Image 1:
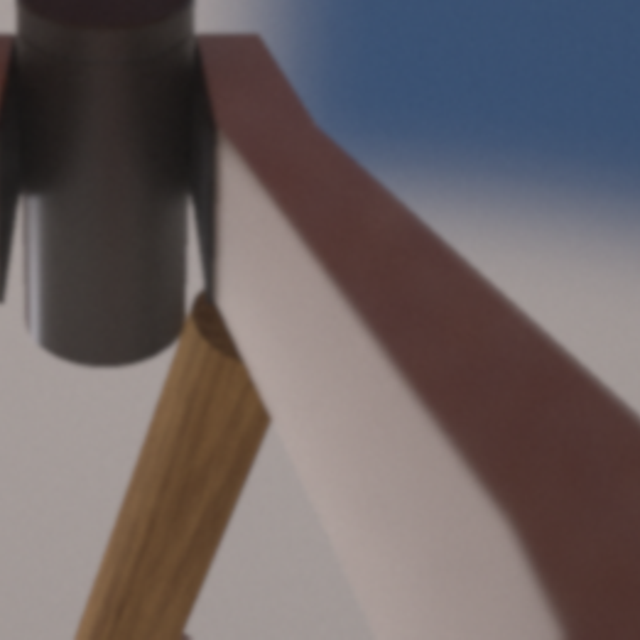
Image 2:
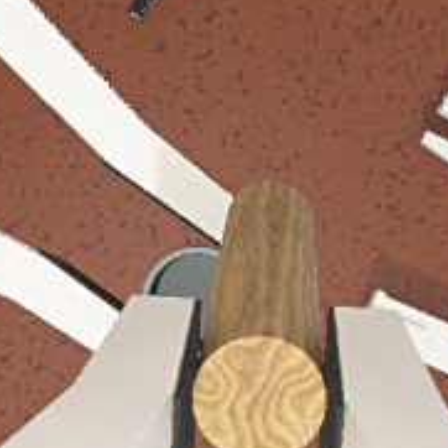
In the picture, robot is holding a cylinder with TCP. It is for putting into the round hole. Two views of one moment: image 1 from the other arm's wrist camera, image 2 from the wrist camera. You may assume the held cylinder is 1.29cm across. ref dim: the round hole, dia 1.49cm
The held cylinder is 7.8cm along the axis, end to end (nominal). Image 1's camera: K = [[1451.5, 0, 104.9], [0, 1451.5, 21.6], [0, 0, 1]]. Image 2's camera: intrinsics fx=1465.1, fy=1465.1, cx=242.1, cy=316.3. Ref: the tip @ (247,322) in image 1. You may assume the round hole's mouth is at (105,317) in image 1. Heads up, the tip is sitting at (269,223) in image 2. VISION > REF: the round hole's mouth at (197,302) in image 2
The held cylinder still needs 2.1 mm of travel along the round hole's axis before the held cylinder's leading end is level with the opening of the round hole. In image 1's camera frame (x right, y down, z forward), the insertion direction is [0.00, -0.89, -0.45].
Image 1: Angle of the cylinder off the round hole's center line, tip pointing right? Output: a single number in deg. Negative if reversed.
+13
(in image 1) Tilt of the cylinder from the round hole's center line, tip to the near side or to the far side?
Near side
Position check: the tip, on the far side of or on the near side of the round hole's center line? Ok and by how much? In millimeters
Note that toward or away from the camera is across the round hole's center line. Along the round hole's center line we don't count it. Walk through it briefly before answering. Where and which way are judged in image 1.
Tip at (247,322), round hole at (105,317)
Gap along the axis ≈ 2.1 mm
Pushed straight in, it lands at (248,307)
Its miss has a component of 15.8 px to the far side
Scale that way ≈ 5.74 px/mm
Offset = 15.8 / 5.74 = 2.8 mm
=> Far side, 2.8 mm
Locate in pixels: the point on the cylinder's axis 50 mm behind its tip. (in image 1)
(141,599)
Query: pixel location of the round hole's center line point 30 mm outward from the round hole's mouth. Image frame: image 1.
(105,522)
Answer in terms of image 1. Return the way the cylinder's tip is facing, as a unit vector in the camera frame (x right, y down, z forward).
[0.22, -0.82, -0.53]
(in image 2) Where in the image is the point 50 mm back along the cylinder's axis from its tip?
(263,319)
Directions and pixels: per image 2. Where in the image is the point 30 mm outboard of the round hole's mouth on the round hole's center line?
(194,310)
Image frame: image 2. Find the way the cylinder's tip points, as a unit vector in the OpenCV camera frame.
[0.03, -0.28, 0.96]
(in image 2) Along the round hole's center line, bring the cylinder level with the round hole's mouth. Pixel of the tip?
(268,224)
